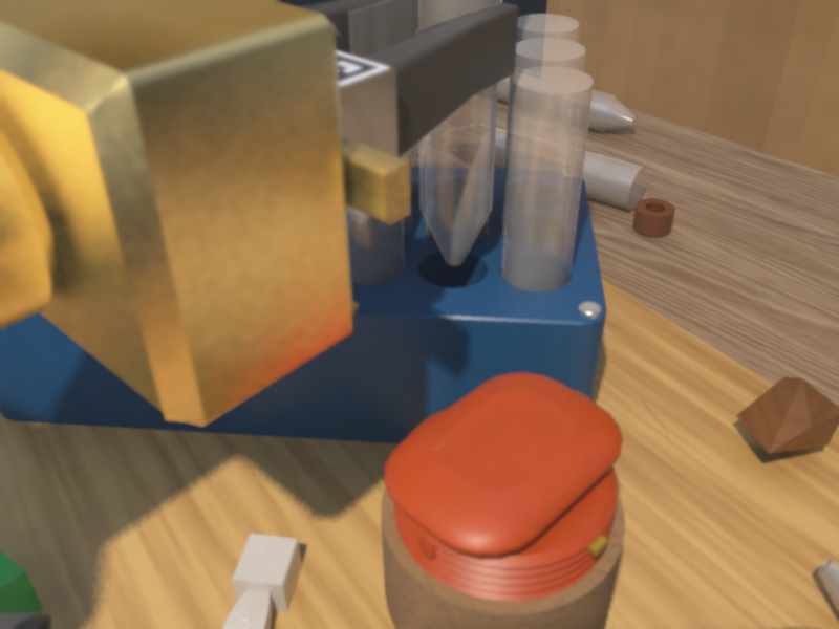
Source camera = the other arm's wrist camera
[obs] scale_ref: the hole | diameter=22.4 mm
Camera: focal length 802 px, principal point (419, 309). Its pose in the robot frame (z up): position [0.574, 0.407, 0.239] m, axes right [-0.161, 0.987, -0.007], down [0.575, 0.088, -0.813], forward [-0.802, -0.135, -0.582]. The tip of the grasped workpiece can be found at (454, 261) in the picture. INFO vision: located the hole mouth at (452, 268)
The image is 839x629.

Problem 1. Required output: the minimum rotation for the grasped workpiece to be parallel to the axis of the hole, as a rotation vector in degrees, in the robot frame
[0, 0, 0]
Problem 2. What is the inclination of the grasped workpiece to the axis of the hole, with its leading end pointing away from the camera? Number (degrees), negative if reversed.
0.0
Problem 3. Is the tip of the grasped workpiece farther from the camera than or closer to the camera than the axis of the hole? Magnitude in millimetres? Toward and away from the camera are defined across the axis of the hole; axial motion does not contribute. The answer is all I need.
2.1 mm closer
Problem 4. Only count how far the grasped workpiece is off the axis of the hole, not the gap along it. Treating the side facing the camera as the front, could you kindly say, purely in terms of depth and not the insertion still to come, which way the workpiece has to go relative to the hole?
Toward the back
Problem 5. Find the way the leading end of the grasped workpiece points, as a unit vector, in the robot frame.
[0.00, 0.00, -1.00]
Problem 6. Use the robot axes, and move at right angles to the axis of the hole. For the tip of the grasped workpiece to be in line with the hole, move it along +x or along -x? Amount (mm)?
2.1 mm -x
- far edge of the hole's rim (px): (453, 250)
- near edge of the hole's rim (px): (452, 288)
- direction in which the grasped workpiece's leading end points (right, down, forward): [0.01, 0.81, 0.58]
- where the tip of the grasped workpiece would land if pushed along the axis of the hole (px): (454, 272)
